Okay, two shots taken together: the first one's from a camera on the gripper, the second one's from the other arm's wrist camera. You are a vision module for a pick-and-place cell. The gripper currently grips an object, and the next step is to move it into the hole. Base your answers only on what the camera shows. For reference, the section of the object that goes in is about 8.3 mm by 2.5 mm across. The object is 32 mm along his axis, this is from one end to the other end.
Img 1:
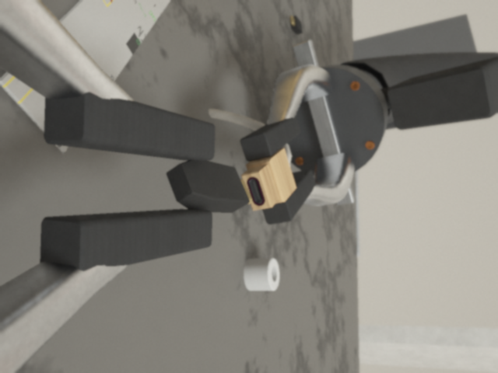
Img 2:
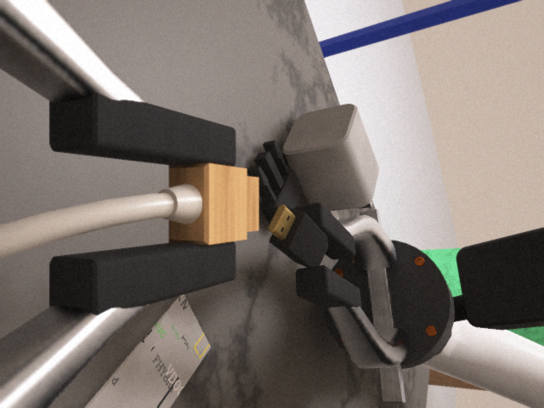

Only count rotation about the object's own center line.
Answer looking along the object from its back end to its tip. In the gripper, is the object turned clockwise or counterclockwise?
Counterclockwise
